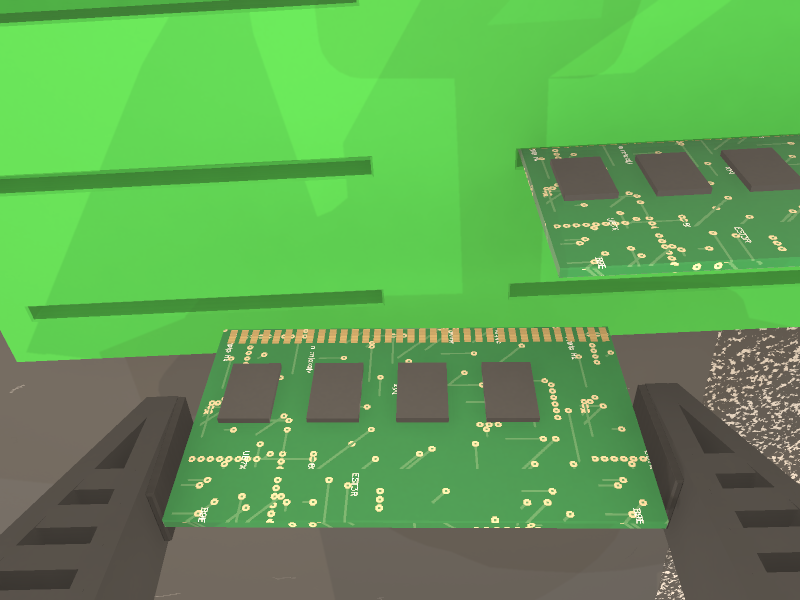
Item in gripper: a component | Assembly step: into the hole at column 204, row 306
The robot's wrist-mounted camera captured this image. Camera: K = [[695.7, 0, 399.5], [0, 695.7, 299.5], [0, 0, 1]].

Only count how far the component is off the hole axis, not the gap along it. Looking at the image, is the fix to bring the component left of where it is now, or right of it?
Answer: The fix is to bring it left.
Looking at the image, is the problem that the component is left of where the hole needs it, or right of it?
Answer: It's right of it.
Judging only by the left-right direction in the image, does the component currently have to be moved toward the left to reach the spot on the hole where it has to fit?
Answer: Yes
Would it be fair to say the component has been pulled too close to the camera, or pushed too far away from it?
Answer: pulled
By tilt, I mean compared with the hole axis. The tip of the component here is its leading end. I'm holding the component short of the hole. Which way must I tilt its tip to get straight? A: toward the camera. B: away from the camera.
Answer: B
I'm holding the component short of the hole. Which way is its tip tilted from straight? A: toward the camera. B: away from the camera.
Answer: A
